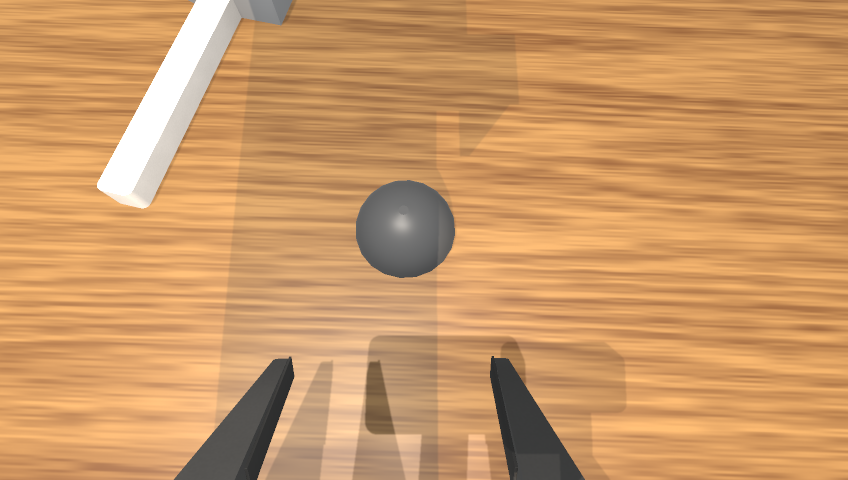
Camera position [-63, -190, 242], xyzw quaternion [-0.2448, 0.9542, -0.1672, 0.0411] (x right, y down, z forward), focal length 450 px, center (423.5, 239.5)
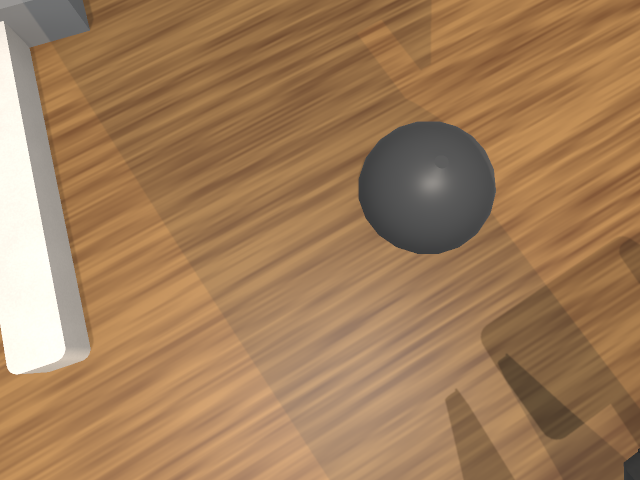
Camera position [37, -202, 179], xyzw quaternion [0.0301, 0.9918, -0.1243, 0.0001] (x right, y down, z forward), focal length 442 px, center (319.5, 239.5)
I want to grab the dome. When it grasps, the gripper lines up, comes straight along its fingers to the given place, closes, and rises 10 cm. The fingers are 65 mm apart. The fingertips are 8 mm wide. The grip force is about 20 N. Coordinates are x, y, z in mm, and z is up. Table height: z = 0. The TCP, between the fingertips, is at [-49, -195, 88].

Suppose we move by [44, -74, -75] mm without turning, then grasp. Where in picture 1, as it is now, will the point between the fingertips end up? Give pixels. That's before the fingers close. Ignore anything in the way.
[399, 215]

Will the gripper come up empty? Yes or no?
No

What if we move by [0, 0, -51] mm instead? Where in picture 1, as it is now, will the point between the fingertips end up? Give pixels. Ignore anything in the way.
[399, 375]

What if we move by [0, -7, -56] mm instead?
[407, 361]

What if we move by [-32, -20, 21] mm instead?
[518, 353]
